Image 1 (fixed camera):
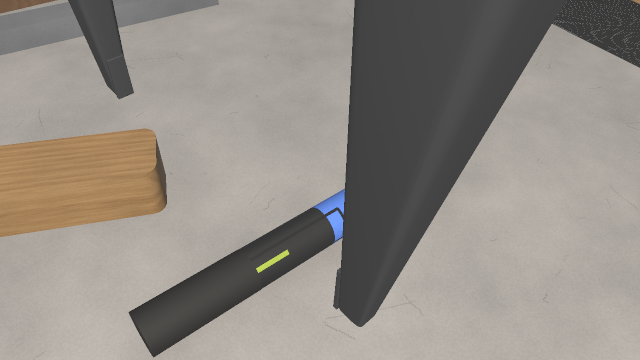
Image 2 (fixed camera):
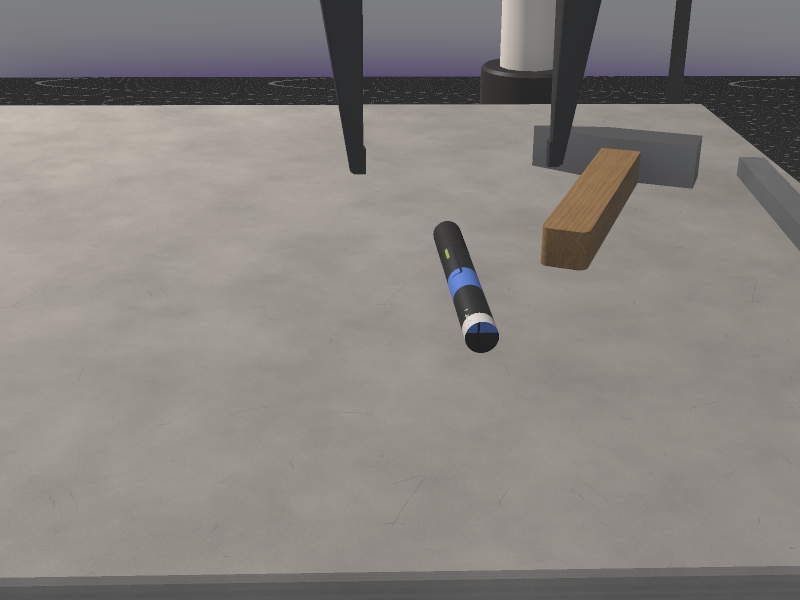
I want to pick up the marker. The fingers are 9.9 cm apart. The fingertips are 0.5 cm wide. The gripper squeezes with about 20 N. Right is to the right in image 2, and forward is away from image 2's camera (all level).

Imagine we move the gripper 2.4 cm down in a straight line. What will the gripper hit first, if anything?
Nothing
